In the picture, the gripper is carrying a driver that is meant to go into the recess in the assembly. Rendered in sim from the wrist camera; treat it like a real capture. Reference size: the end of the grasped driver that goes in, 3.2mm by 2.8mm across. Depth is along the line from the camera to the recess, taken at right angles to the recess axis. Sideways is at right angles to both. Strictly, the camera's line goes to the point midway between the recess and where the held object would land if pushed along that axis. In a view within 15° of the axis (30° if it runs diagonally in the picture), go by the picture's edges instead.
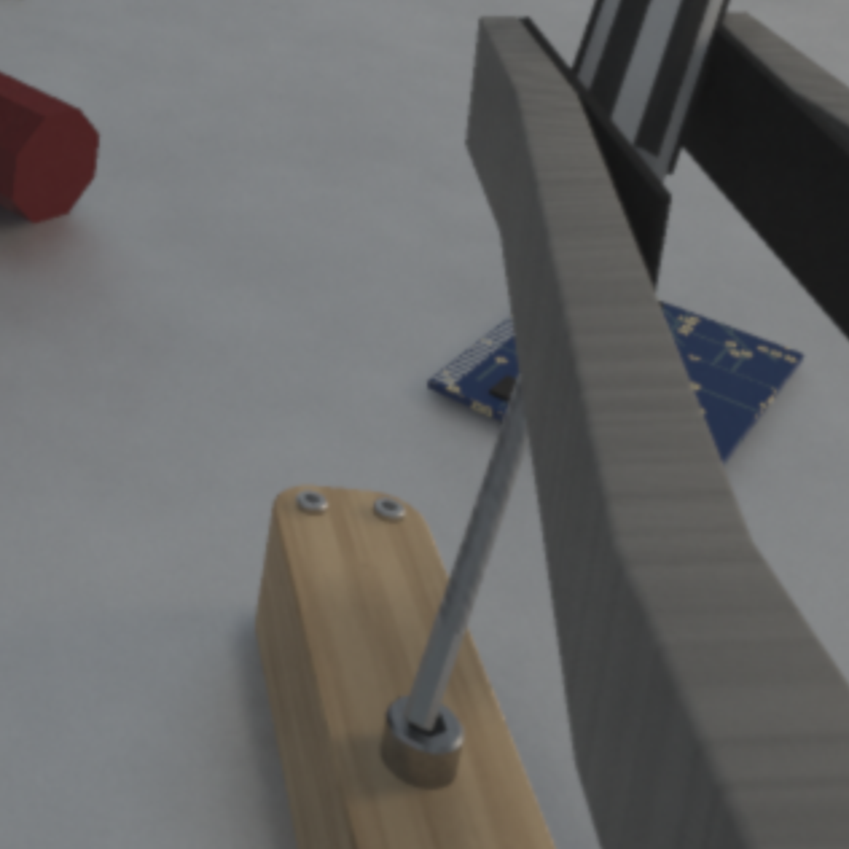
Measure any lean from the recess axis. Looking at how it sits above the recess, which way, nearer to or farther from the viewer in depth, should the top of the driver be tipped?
Toward the viewer
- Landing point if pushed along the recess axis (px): (415, 730)
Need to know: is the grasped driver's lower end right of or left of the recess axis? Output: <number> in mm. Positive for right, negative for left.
-0.8
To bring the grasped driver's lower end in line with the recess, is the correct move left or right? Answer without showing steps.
Right
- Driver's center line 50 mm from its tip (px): (568, 276)
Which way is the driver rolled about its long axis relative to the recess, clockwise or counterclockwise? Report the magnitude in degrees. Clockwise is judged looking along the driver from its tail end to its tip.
Can't tell exactly from this view: somewhere between 1 degree clockwise and 30 degrees counterclockwise. I'd look again from closer, or from another side.
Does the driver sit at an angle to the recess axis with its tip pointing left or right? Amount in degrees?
Left, 8 degrees
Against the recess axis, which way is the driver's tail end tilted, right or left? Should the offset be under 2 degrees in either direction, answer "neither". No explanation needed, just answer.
Right
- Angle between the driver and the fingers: 122 degrees
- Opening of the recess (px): (425, 720)
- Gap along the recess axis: 0.9 mm
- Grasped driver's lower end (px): (416, 724)
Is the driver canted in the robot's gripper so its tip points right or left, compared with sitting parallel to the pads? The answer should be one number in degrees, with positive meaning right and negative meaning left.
-25
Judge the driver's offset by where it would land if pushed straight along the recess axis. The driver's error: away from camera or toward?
Toward the camera.
